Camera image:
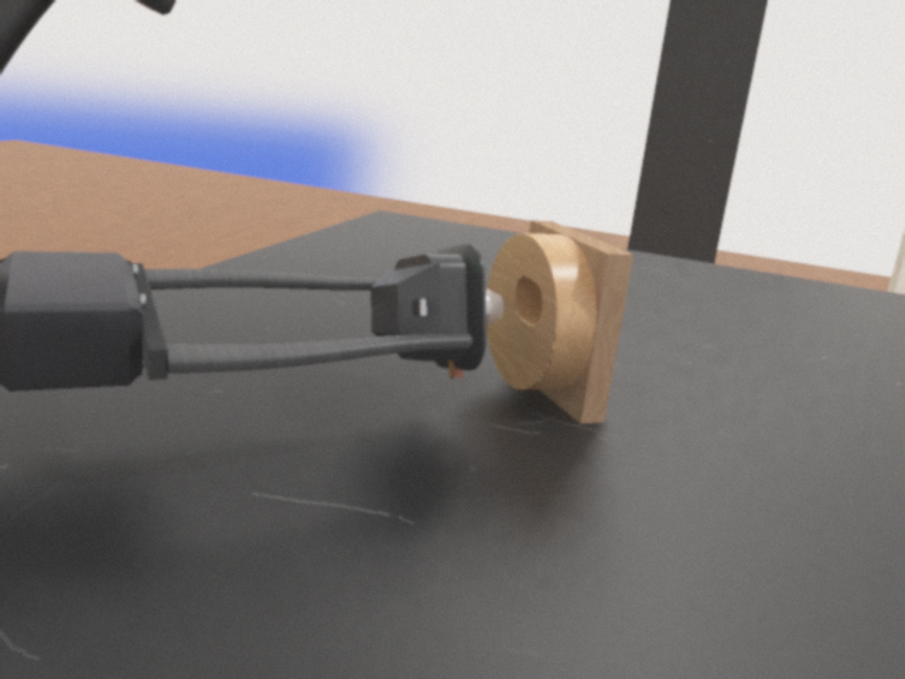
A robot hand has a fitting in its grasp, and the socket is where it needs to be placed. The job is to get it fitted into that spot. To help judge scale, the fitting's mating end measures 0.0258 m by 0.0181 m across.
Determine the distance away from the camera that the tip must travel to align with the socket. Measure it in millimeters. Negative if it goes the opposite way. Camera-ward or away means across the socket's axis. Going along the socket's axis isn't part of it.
-0.8

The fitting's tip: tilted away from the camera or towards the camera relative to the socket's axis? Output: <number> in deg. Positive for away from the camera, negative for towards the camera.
+2.1

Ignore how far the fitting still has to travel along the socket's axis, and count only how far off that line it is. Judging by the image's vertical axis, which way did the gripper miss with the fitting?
Down

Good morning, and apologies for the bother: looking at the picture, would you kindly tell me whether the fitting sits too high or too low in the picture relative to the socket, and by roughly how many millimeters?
Too low, by 2.9 mm

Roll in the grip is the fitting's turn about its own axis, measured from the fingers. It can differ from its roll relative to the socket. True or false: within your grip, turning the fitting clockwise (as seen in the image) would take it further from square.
False

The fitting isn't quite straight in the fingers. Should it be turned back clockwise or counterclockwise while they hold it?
It should be turned back clockwise, 21.2 degrees.

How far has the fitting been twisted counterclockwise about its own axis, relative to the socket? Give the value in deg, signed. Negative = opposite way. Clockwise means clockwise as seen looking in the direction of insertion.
+17.9

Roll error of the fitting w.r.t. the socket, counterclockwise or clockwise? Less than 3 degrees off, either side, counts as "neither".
counterclockwise
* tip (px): [495, 307]
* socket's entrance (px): [527, 300]
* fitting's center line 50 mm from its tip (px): [388, 308]
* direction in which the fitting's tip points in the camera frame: [0.90, -0.02, 0.44]
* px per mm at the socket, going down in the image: 2.2
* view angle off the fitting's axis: 62.4 degrees
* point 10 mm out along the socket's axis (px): [507, 300]
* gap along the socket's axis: 15.9 mm
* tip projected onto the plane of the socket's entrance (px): [526, 307]
